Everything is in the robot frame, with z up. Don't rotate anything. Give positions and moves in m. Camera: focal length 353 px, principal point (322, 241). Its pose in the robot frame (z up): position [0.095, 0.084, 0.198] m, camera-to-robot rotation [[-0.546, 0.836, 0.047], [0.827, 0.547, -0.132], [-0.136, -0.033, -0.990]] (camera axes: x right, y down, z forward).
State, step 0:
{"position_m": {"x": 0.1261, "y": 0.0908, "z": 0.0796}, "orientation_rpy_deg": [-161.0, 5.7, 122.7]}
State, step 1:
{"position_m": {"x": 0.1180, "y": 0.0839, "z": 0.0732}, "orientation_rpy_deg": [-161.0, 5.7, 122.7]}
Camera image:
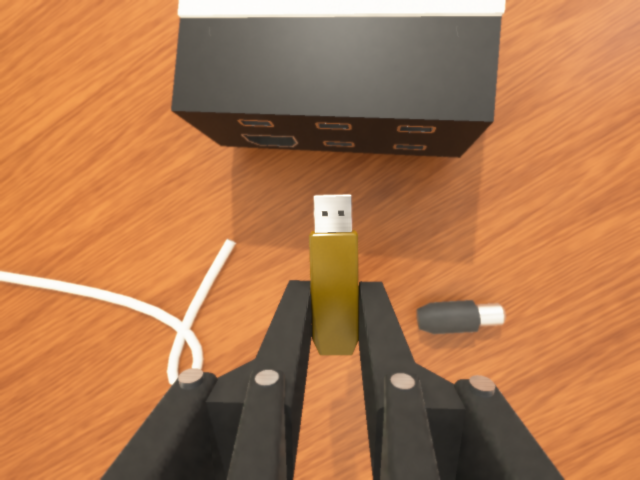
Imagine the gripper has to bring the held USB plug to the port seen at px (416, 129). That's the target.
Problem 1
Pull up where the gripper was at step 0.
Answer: {"x": 0.1261, "y": 0.0908, "z": 0.0796}

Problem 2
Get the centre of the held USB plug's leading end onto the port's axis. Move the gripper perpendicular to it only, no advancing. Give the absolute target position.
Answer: {"x": 0.1048, "y": 0.1083, "z": 0.0412}

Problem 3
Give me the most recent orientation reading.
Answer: [-161.0, 5.7, 122.7]
